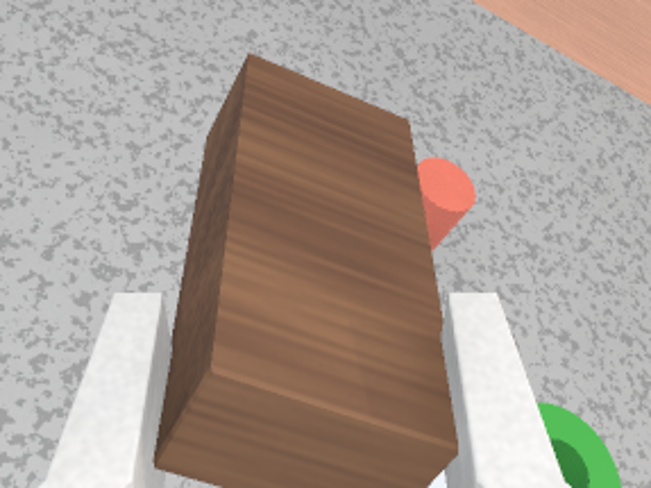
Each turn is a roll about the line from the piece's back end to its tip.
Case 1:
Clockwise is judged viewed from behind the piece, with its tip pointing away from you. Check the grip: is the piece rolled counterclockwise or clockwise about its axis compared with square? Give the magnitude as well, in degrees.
clockwise, 26 degrees
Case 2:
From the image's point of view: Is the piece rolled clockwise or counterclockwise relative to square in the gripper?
clockwise
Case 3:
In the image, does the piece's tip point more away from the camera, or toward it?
away
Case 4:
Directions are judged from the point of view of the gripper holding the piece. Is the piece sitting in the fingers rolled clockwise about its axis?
yes
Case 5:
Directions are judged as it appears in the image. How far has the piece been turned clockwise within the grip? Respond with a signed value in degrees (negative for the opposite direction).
26
